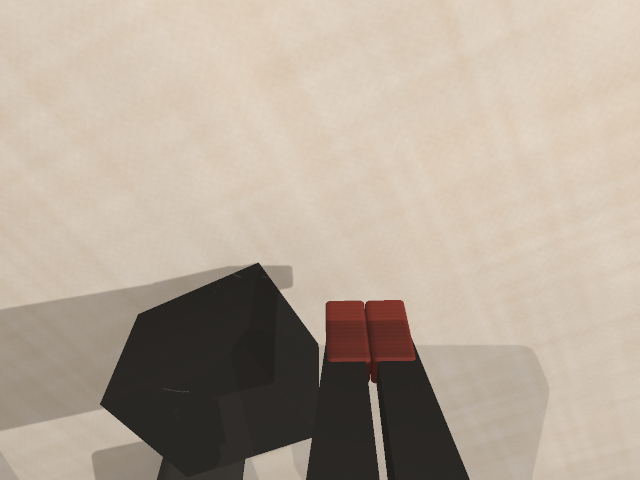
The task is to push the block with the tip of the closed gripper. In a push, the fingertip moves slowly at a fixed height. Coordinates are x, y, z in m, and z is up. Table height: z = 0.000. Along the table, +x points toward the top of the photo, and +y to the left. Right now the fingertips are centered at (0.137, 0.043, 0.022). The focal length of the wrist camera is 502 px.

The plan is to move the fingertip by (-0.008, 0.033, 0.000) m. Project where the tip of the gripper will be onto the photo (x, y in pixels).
(221, 339)

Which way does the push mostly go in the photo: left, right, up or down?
left

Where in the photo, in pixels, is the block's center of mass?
(222, 370)

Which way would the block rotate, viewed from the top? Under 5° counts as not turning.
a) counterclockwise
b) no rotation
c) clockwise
a

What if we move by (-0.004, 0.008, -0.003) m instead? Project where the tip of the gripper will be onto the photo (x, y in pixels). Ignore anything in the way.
(329, 316)

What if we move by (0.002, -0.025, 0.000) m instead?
(474, 303)
